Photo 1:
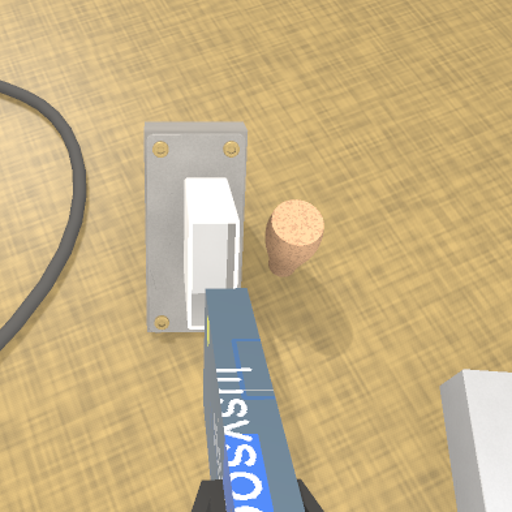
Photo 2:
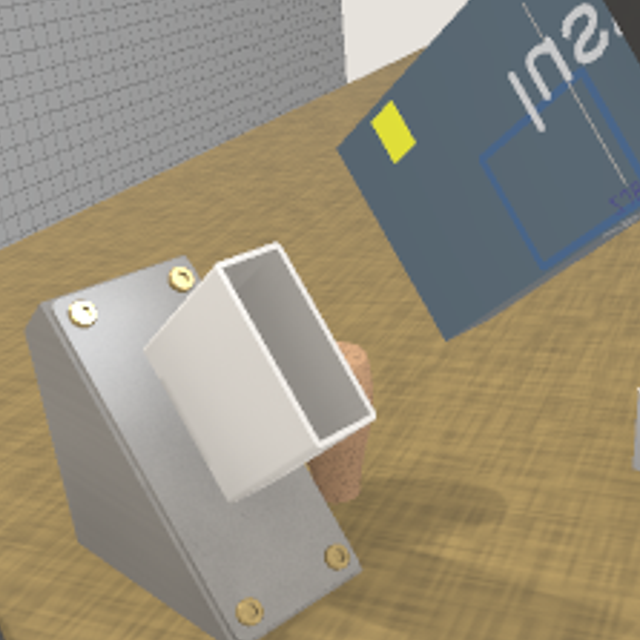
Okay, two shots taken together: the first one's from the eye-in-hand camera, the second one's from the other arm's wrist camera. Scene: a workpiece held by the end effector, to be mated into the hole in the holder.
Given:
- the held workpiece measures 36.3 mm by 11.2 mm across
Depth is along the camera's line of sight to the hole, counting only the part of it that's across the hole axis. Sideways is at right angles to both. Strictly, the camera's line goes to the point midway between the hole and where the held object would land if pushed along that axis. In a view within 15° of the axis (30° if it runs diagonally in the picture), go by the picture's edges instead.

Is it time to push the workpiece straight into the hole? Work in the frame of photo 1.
Yes. It's lined up and straight, so guide it straight in.
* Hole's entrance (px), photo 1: (213, 276)
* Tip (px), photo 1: (224, 345)
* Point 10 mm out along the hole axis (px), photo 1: (215, 290)
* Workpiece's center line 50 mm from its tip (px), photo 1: (246, 484)
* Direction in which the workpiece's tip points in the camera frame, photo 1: [-0.02, -0.35, 0.93]
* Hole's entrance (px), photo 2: (297, 342)
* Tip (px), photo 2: (413, 236)
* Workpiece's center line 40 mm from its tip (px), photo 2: (578, 94)
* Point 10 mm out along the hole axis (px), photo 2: (321, 322)
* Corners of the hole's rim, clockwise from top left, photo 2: (222, 267), (277, 248), (370, 414), (319, 441)
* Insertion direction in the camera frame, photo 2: [-0.51, 0.30, 0.81]
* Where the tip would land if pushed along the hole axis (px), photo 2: (294, 338)
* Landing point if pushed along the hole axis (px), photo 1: (212, 273)

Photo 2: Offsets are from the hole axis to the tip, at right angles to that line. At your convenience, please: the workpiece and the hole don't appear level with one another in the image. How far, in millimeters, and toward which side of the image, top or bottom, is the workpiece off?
Toward the top, 1.1 mm

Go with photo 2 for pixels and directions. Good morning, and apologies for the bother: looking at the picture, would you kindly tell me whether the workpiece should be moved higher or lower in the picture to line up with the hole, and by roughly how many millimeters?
Lower, by 1.1 mm
